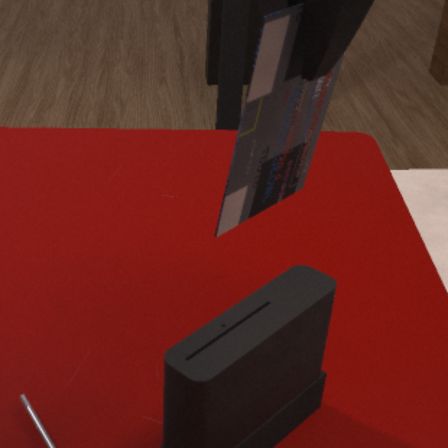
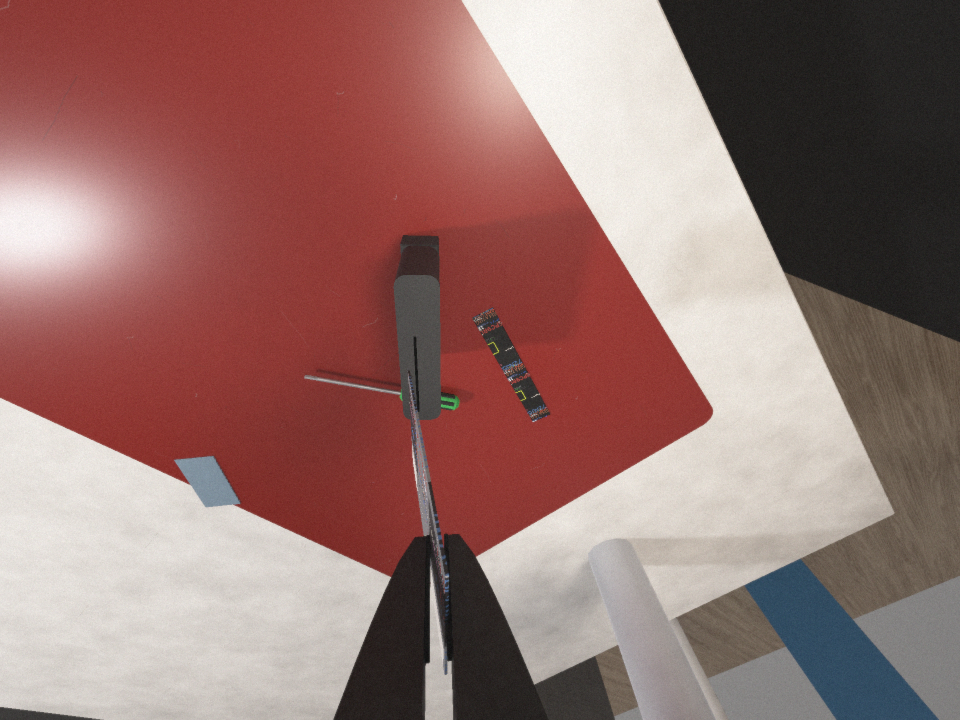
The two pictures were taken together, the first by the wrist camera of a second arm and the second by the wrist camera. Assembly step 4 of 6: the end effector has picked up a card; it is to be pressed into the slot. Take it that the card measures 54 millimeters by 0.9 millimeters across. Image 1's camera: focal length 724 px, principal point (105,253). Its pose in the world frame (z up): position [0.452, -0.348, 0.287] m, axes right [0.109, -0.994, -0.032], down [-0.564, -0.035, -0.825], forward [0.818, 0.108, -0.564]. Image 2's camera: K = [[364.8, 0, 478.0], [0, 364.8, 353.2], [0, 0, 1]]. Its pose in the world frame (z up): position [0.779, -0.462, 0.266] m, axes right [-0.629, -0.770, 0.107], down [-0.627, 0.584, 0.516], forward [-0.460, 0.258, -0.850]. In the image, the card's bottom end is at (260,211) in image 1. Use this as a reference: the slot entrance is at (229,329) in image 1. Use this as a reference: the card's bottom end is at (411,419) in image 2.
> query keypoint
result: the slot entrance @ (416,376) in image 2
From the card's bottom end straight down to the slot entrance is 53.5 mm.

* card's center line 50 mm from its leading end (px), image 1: (291,99)
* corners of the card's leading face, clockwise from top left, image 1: (216,235), (298,189), (300,190), (218,236)
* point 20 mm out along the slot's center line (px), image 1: (233,292)
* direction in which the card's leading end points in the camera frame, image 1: [-0.07, 0.75, 0.65]
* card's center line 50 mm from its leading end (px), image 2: (427,514)
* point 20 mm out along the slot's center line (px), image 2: (415,397)
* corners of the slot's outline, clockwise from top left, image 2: (413,337), (416,337), (419,411), (417,411)
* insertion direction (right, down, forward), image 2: [-0.11, -0.52, 0.85]
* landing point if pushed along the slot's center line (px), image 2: (416,357)
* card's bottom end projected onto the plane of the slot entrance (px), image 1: (249,316)

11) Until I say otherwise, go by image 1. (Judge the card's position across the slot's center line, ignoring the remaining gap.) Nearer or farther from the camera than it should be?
farther

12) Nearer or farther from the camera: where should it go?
nearer

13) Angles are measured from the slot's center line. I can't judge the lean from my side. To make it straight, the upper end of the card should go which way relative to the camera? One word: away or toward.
away

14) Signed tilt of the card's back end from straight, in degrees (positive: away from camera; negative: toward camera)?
-5°

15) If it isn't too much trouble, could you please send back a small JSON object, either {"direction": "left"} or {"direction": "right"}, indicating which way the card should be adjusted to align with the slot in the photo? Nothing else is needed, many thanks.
{"direction": "left"}
